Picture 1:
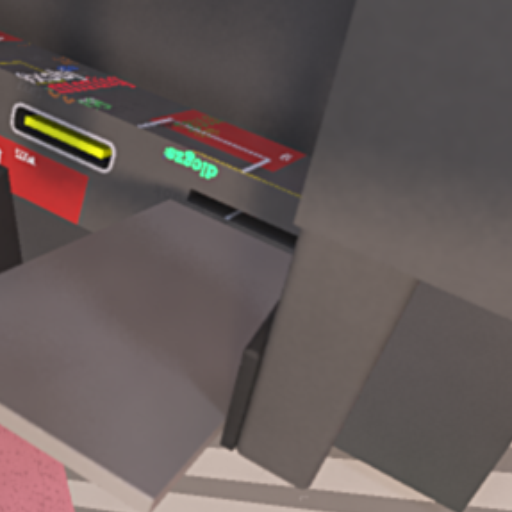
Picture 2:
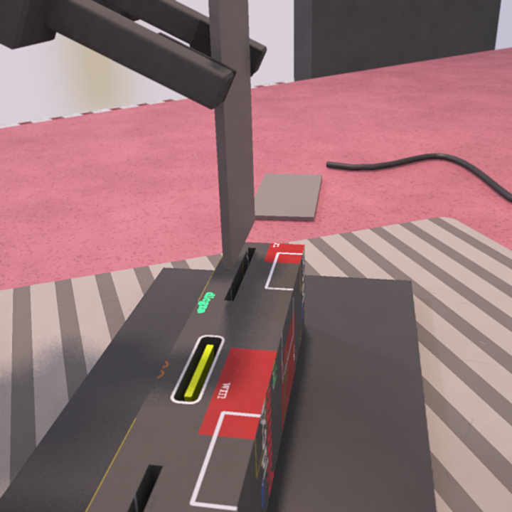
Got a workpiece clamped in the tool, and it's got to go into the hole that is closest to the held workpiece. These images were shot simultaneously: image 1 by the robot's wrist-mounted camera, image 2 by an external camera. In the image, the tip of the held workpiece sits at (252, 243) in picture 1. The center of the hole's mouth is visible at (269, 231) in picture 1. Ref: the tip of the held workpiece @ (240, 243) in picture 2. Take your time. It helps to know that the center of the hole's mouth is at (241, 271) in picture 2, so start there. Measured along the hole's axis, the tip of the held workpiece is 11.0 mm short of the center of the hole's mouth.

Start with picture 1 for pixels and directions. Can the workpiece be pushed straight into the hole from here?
Yes. It's lined up and straight, so slide it straight in.
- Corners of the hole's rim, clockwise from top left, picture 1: (190, 188), (361, 264), (355, 277), (186, 200)
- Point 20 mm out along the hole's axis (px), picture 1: (237, 253)
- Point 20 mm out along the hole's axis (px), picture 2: (239, 219)
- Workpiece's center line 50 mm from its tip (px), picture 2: (234, 97)
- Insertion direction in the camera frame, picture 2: [0.03, 0.90, 0.42]
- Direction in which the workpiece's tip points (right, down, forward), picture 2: [0.03, 0.90, 0.42]
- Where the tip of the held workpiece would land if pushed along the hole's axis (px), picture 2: (241, 271)
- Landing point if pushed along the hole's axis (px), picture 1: (269, 231)
